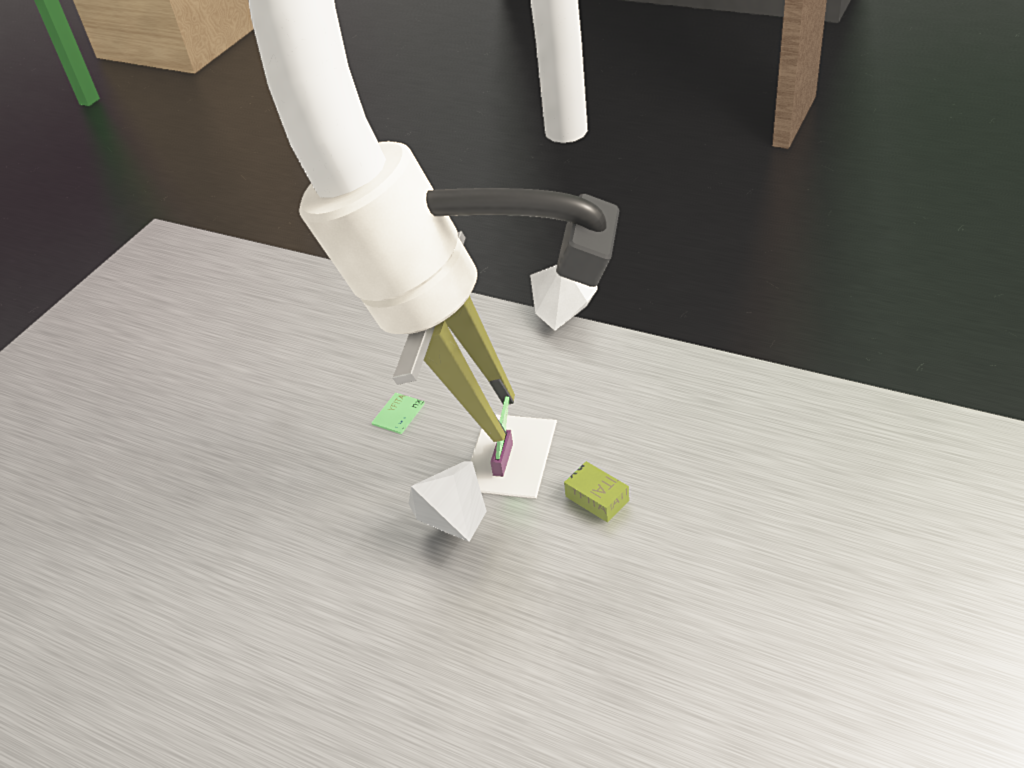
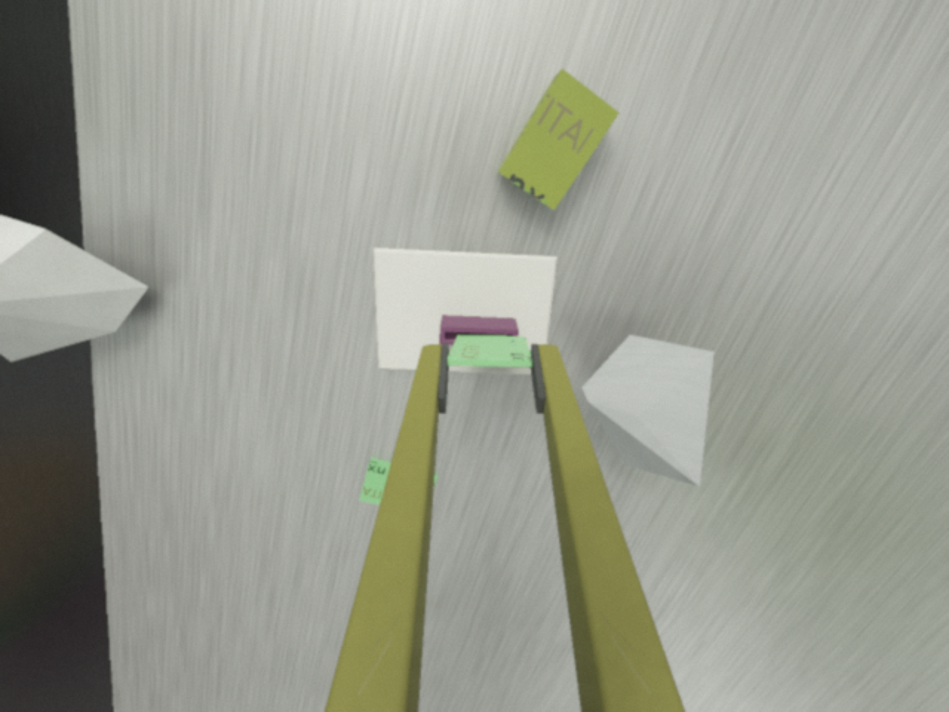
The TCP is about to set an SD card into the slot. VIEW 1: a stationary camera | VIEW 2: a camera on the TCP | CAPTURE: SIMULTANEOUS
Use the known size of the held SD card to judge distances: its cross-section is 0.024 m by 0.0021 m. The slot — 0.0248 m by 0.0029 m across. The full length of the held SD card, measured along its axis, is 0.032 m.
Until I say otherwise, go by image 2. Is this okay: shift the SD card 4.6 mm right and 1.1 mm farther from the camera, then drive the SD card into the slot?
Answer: No. That move goes the wrong way. Swing the SD card's tail end 3 deg right and 9 deg farther from the camera, pivoting on its leading end. Twist it 3 deg clockwise, as seen from its tail end. Shift the SD card 4.6 mm left and 1.1 mm farther from the camera. Then guide it straight in.
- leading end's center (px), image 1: (500, 445)
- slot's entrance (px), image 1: (500, 445)
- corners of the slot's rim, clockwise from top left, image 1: (503, 431), (507, 431), (498, 460), (494, 459)
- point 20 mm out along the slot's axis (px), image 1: (497, 424)
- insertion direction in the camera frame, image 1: [0.10, 0.71, 0.69]
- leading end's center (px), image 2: (491, 338)
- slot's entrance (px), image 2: (478, 337)
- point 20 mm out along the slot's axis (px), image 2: (479, 359)
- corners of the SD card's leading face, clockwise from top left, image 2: (458, 335), (525, 336), (525, 342), (458, 341)
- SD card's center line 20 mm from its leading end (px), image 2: (490, 352)
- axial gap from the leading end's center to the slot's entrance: 4.9 mm
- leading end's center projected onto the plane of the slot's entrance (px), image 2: (491, 333)
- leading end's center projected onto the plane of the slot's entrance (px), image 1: (501, 450)
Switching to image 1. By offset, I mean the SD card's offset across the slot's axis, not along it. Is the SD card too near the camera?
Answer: Yes
